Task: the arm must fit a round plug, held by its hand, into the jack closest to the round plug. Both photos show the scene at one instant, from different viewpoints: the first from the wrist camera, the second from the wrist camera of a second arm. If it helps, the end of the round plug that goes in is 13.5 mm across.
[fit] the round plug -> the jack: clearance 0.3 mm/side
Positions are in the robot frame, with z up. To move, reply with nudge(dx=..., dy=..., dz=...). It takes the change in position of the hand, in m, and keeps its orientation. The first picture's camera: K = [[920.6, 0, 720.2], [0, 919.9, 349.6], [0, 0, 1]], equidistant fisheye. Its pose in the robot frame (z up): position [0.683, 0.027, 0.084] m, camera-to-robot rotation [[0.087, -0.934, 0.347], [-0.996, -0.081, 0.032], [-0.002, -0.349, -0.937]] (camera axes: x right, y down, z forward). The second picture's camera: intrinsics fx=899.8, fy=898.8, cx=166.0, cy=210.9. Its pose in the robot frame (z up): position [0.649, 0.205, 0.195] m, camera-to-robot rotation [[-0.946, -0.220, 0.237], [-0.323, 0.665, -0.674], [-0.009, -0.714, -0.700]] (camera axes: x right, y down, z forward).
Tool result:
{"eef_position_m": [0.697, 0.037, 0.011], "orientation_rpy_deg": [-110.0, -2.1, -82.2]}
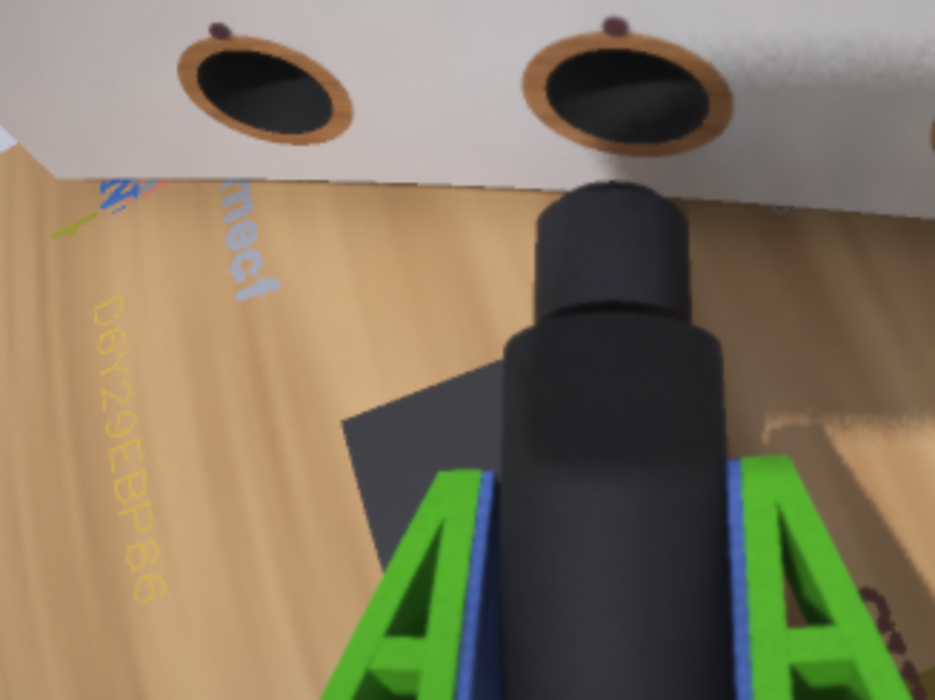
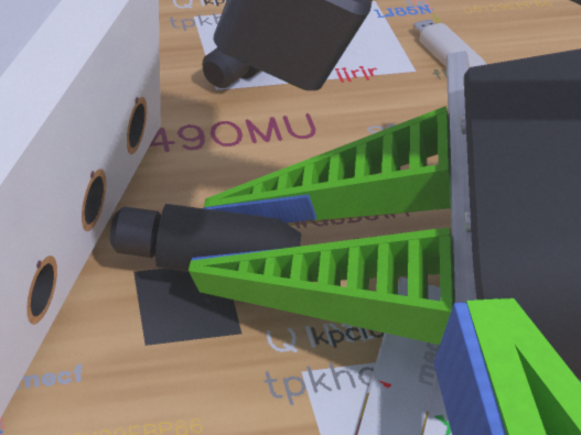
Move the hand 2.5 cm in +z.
nudge(dx=0.000, dy=0.000, dz=0.025)

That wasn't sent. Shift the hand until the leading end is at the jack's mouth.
nudge(dx=0.006, dy=-0.001, dz=0.008)
